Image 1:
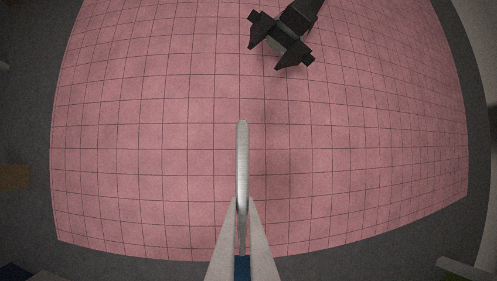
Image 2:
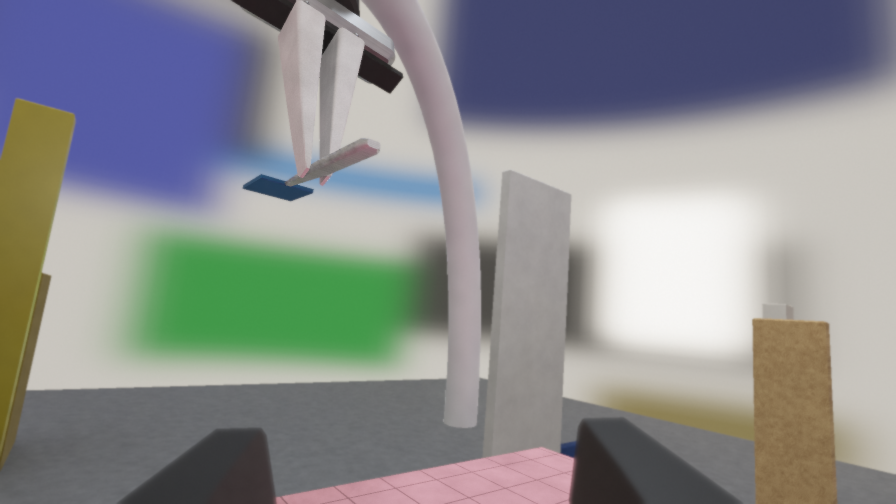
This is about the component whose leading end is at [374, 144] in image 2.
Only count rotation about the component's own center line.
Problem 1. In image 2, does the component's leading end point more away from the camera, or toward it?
Toward
